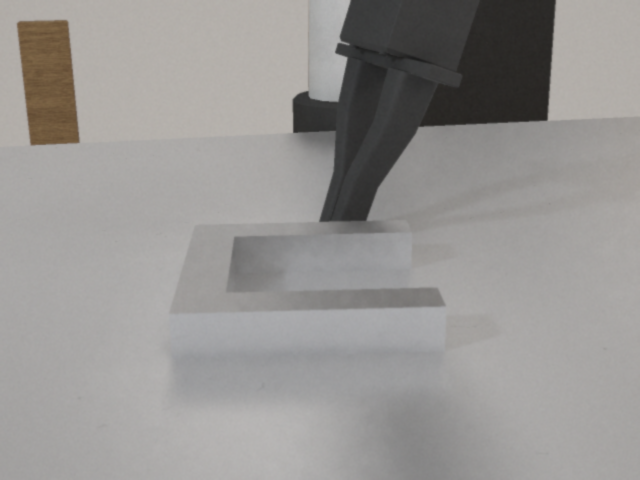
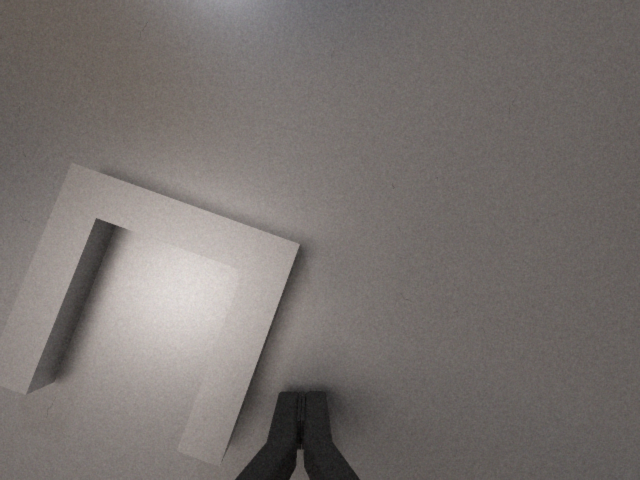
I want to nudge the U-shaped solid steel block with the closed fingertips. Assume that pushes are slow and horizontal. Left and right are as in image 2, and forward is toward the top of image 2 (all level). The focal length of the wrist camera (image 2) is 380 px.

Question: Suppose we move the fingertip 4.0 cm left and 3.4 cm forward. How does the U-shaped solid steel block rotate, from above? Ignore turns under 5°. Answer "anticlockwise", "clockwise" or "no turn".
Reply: no turn
